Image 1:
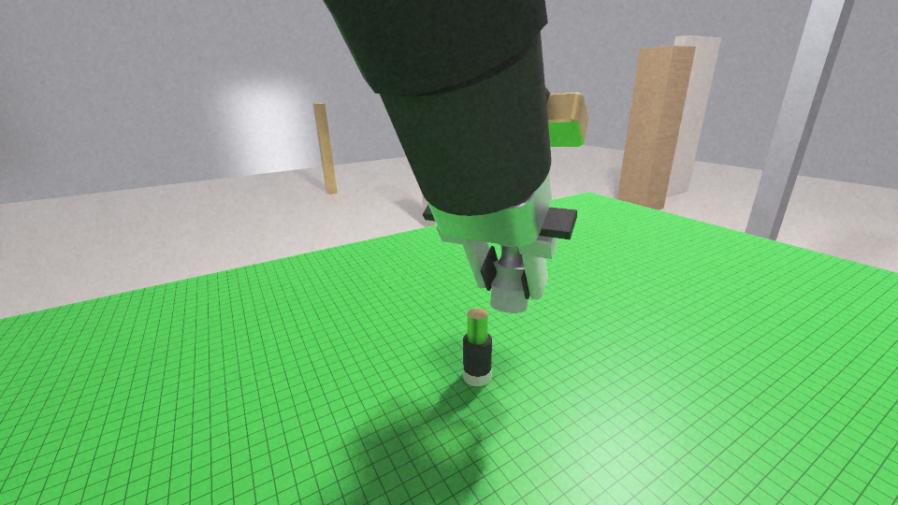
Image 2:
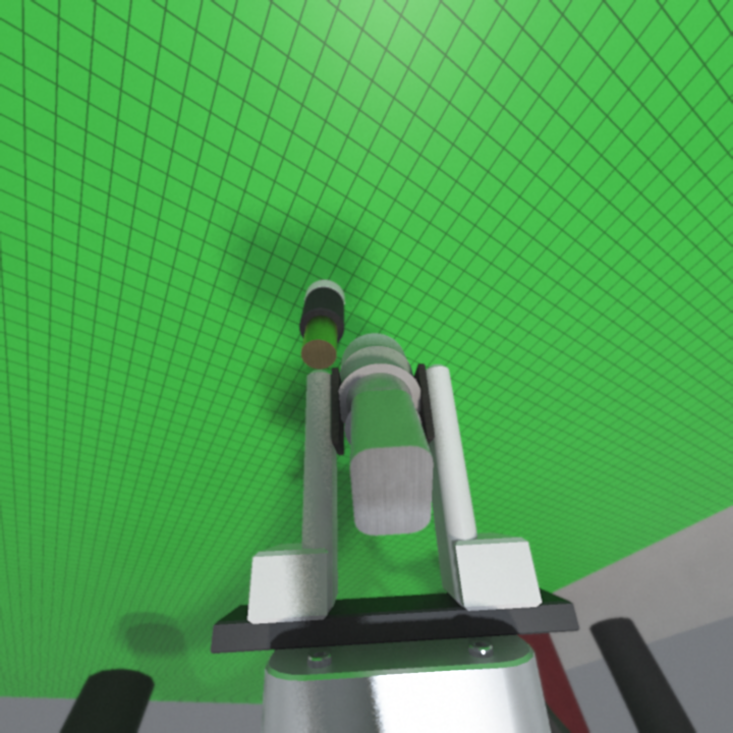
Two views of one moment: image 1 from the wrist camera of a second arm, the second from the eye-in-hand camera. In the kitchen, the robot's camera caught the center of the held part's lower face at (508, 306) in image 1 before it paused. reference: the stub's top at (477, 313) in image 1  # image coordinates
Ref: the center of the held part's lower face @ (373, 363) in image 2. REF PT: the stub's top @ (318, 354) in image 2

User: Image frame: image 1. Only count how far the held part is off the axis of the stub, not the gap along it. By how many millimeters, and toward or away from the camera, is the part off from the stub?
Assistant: 7 mm toward the camera.
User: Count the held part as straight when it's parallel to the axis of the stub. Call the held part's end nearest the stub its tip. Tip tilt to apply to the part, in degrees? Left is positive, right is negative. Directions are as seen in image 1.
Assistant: -4°
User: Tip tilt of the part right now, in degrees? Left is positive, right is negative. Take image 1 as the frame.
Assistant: +4°
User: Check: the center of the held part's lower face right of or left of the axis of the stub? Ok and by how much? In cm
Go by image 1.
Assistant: Right, 2.2 cm
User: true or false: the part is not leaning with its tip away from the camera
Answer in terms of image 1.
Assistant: true
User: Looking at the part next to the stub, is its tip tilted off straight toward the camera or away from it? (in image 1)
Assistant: Its tip is tilted off toward the camera.
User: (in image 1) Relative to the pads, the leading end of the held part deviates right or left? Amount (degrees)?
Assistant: 0°
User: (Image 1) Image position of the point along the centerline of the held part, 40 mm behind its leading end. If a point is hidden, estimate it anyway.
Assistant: (513, 250)
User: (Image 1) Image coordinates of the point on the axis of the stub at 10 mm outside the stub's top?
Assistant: (477, 301)
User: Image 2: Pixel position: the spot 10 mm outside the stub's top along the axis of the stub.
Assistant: (317, 368)
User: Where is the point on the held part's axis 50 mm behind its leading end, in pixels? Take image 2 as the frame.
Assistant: (384, 440)
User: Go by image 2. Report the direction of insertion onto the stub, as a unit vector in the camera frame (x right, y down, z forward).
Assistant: [-0.06, -0.58, 0.81]
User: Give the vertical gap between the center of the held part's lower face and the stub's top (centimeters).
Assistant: 1.1 cm
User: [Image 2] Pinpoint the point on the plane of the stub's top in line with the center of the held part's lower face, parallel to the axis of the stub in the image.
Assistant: (371, 348)
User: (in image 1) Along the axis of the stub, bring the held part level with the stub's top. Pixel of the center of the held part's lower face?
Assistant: (507, 319)
